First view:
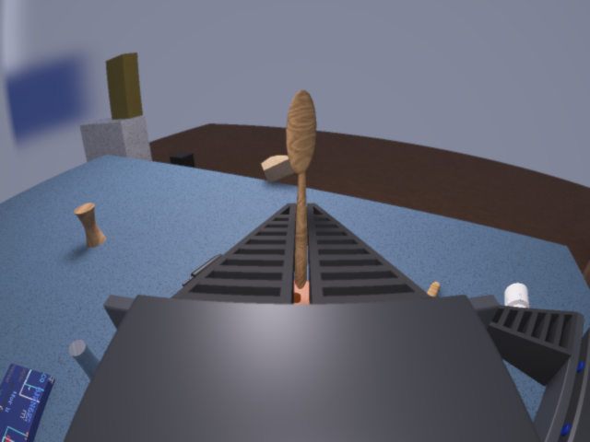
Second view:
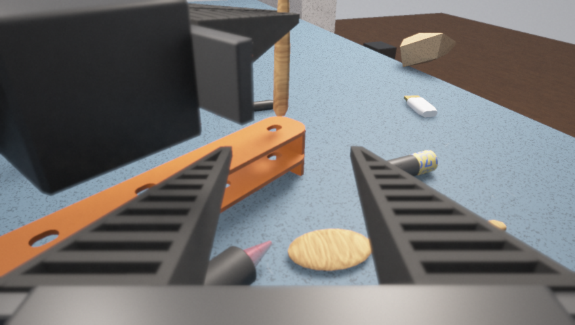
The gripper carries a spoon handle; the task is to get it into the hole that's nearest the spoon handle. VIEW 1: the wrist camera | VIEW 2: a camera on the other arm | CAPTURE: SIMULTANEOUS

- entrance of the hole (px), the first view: [295, 297]
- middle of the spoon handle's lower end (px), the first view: [300, 286]
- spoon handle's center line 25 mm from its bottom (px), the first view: [301, 254]
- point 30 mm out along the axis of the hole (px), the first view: [294, 261]
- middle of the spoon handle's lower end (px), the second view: [280, 115]
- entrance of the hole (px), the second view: [274, 127]
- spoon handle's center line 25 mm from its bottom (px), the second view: [281, 73]
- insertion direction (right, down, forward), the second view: [-0.02, 0.86, 0.51]
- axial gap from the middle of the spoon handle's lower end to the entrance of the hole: 9.0 mm
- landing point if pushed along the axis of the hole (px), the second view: [280, 129]
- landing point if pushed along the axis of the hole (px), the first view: [300, 296]

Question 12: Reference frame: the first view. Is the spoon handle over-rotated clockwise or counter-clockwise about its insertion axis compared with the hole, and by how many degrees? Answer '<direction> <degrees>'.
clockwise 30

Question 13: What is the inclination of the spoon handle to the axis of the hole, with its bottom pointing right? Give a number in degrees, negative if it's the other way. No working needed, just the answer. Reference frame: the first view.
0

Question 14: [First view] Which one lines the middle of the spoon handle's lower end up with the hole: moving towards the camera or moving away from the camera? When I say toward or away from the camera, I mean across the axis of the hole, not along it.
towards

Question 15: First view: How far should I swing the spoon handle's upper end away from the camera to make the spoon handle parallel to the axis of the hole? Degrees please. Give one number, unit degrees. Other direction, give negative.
-1

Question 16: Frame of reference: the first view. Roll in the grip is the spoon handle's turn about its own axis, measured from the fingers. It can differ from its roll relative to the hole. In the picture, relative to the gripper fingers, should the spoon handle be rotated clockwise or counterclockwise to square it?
It should be rotated counterclockwise.

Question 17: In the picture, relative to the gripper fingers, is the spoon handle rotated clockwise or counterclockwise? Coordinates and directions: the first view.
It's rotated clockwise.
